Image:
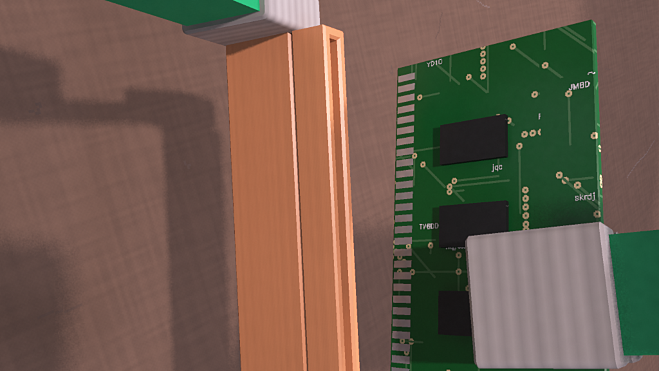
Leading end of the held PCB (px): (394, 286)
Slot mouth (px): (346, 265)
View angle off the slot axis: 58 degrees
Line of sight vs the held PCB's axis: 55 degrees
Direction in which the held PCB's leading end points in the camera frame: [-0.77, 0.09, 0.64]
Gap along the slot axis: 8.4 mm
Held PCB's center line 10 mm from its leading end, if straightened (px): (447, 289)
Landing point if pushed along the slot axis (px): (353, 285)

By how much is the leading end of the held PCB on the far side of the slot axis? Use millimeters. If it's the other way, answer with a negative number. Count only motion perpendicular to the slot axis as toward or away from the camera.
2.7

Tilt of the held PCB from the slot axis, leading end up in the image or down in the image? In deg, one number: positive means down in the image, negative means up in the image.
2

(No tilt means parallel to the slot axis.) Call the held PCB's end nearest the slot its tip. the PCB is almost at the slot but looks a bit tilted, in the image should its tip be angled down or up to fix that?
its tip should be angled up.

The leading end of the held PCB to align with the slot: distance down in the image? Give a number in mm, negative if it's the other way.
-3.6

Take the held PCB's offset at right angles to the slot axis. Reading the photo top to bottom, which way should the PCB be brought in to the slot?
Toward the top

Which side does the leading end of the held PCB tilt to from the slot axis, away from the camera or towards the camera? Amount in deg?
Away, 8 degrees

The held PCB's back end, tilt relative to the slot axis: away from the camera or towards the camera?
Towards

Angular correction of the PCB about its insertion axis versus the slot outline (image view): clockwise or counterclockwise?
counterclockwise

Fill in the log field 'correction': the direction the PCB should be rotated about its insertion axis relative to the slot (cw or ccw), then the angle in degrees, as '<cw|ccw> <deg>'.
ccw 12

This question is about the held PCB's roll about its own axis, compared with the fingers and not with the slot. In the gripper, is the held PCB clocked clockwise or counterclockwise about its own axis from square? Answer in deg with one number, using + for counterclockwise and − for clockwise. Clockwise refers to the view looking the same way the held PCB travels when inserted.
-1
